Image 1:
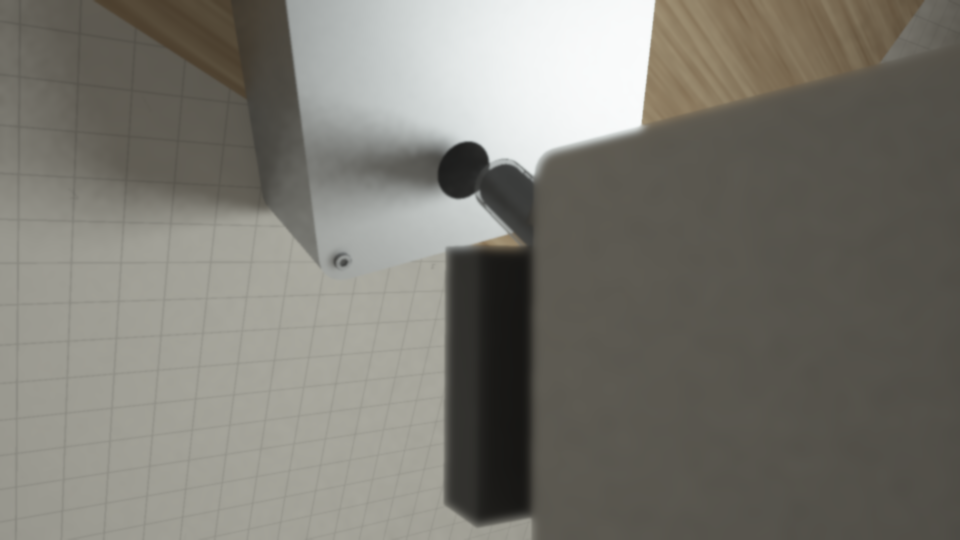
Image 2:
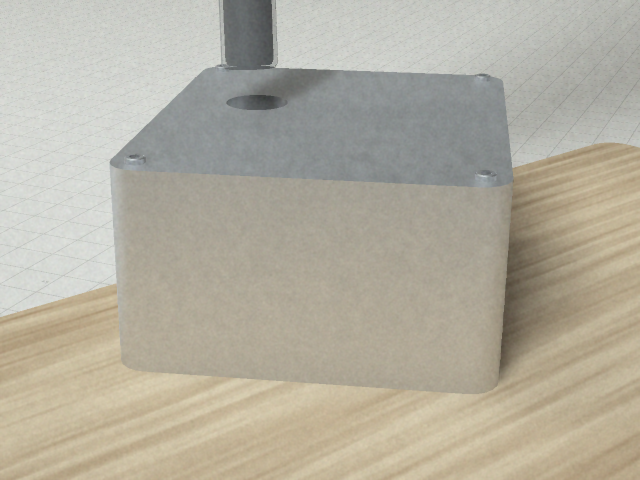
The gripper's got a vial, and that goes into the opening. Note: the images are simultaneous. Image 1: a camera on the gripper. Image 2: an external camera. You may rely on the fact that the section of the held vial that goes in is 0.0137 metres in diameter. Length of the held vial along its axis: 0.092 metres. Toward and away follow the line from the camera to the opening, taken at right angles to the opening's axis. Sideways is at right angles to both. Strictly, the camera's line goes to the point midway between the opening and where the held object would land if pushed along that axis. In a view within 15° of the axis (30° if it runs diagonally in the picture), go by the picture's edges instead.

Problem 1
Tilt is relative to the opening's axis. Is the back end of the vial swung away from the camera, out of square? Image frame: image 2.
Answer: Yes
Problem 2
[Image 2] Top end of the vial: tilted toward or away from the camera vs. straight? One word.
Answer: away
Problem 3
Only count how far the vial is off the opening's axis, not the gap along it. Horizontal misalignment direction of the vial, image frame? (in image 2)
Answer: left
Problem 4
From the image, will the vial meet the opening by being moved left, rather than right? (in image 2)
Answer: No
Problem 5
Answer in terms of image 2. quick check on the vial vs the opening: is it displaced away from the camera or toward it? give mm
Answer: toward the camera, 3.9 mm
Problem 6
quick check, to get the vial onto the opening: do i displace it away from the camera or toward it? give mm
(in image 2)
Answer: away from the camera, 3.9 mm
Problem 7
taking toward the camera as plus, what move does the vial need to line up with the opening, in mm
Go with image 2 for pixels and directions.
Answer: -3.9 mm
